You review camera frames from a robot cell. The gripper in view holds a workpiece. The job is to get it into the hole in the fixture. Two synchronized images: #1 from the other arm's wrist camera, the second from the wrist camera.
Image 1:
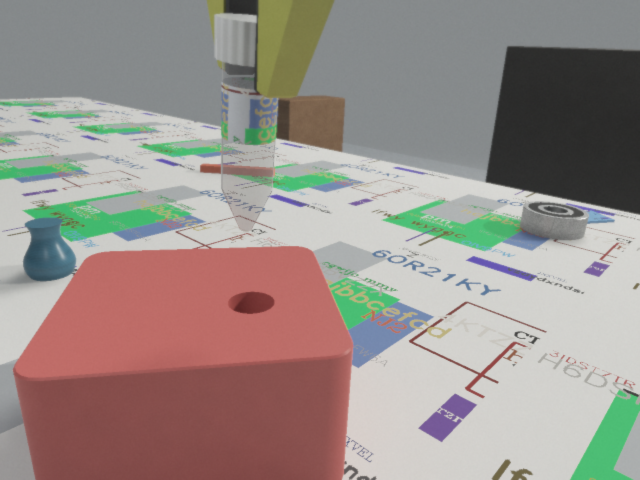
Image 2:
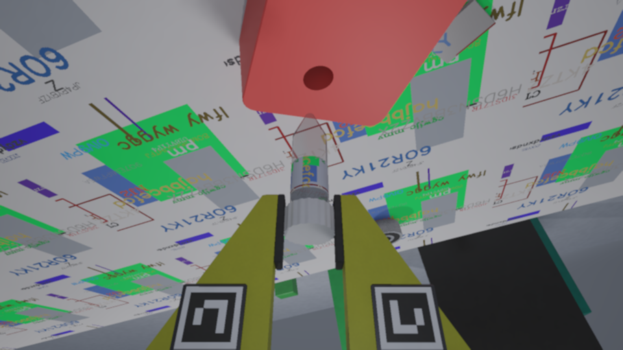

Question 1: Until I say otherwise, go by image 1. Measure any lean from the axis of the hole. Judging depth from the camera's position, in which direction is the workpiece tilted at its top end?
Toward the camera's position
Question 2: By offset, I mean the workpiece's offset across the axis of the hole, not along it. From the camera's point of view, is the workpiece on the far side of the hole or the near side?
The near side
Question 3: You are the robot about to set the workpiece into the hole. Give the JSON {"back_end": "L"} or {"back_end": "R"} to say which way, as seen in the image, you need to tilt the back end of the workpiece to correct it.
{"back_end": "L"}
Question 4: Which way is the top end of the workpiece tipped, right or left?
It's tipped right.
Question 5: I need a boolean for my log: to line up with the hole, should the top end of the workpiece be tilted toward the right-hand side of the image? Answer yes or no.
no
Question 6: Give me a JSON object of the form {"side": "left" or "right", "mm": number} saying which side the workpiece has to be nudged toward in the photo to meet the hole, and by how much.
{"side": "right", "mm": 1.4}
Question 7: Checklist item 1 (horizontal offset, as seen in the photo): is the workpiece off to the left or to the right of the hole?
Left
